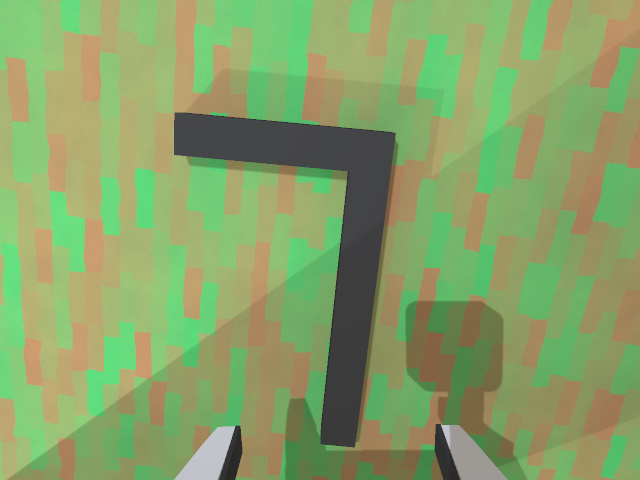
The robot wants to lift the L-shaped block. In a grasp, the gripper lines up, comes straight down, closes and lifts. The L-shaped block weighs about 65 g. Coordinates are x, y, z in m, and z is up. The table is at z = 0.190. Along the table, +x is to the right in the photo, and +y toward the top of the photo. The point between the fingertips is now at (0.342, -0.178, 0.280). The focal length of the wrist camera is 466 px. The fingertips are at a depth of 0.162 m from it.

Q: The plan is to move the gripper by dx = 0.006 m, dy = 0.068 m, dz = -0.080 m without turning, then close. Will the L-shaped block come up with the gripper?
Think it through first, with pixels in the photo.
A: Open fingertips: (279, 204) and (421, 201)
Their height above the table: 0.010 m
Way in: clear.
The fingers overlap it by 0.005 m from their tips.
Width at the pads: 0.019 m
Once gripped, the pads press on it head-on.
Weight: about 65 g
Center of mass: (326, 249), 0.031 m horizontally from the middle of where it's gripped
The pads can hold that.
Answer: Yes.

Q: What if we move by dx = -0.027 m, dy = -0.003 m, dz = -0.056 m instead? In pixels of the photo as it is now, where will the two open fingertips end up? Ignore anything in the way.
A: (207, 363) and (351, 361)

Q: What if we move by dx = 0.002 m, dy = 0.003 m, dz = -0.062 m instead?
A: (270, 345) and (412, 343)
